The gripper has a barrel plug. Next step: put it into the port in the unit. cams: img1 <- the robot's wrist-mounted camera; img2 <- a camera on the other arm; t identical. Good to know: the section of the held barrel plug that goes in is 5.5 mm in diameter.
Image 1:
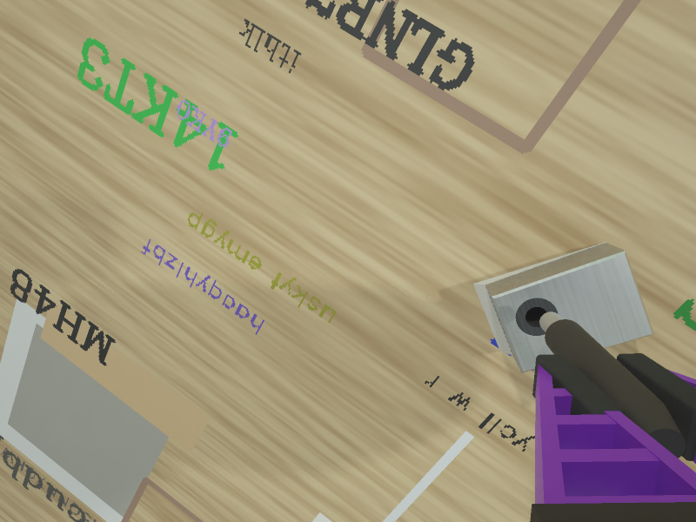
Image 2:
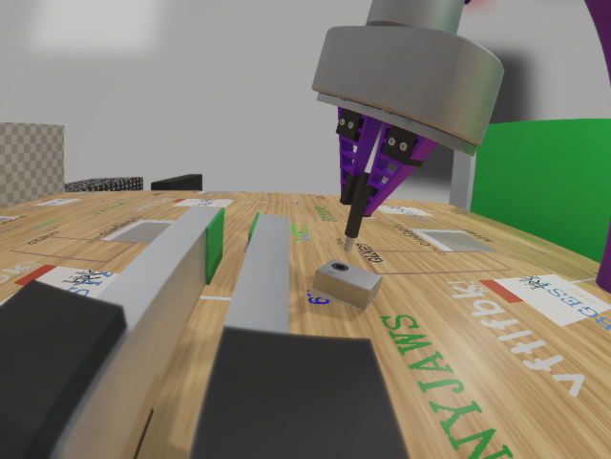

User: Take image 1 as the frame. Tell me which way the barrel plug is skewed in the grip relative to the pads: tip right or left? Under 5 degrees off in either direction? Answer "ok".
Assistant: right
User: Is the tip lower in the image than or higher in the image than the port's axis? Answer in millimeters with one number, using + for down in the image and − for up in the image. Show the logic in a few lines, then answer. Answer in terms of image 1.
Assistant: Tip at x=549, y=320, port at x=536, y=317
Gap along the axis ≈ 11.5 mm
Pushed straight in, it lands at x=538, y=307
Its miss has a component of 10.2 px up in the image
Scale that way ≈ 3.27 px/mm
Offset = 10.2 / 3.27 = 3.1 mm
=> -3.1
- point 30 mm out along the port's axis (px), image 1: x=570, y=362
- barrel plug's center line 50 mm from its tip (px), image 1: x=655, y=436
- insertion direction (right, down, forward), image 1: [0.18, -0.21, 0.96]
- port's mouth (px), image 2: x=339, y=266
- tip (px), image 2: x=347, y=250
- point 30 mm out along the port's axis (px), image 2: x=349, y=224
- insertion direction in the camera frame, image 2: [-0.16, 0.94, 0.30]
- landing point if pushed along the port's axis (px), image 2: x=343, y=266
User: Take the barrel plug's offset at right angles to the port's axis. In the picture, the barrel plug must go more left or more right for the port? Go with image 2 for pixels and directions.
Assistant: More left
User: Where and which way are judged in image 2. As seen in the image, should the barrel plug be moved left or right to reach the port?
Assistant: Left
